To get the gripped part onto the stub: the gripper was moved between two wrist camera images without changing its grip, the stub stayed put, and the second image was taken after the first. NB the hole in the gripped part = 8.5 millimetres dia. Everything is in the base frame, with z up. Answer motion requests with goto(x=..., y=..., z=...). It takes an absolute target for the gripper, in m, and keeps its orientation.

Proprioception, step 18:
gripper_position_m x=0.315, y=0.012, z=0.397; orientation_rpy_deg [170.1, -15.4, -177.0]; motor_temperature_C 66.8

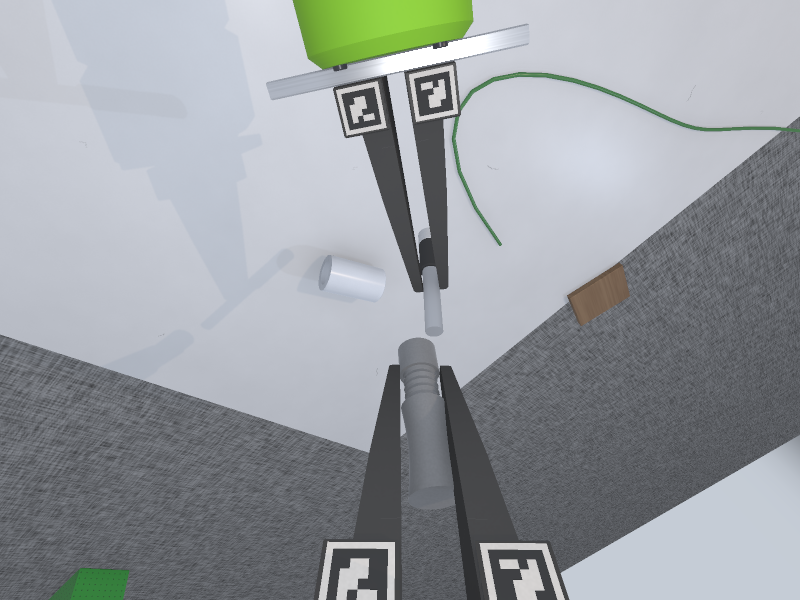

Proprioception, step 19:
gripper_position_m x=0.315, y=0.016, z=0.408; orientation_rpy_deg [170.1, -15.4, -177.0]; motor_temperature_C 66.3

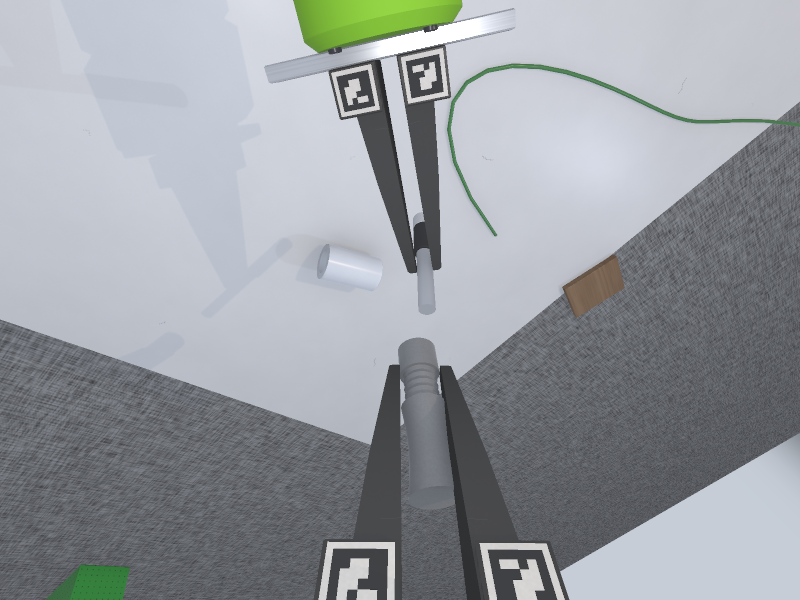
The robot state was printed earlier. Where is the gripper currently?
x=0.315, y=0.016, z=0.408
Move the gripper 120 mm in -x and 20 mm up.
goto(x=0.195, y=0.016, z=0.428)
